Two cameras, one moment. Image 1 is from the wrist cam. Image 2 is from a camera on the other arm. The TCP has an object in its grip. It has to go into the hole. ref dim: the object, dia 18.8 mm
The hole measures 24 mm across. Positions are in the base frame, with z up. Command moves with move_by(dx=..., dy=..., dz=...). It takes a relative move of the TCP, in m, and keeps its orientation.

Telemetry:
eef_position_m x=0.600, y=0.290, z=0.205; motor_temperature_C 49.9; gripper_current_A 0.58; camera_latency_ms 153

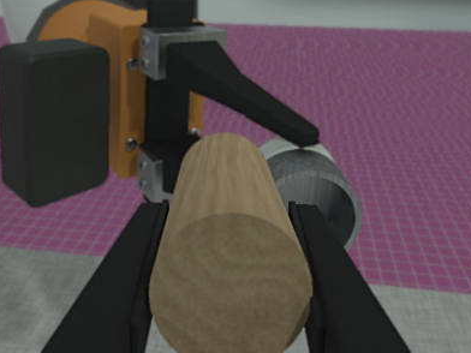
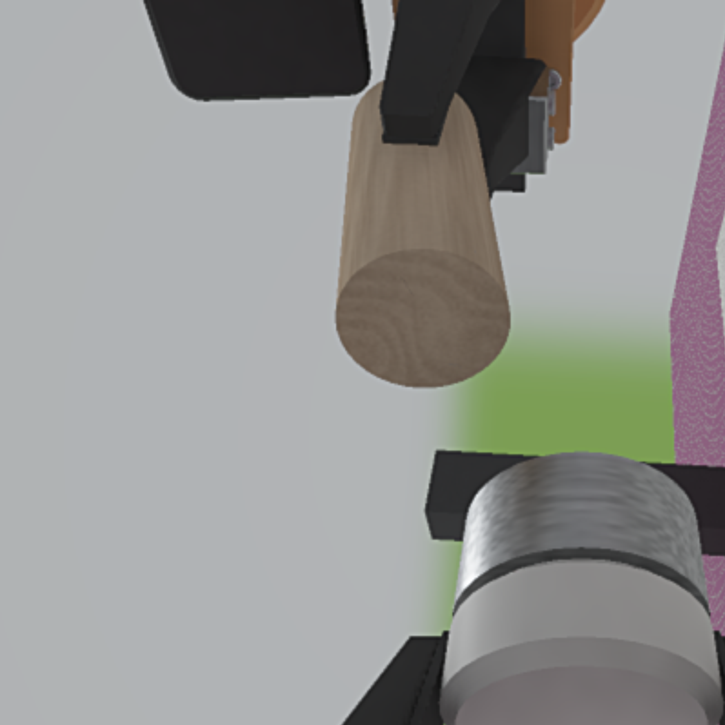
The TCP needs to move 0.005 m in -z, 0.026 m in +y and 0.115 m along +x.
move_by(dx=0.115, dy=0.026, dz=-0.005)
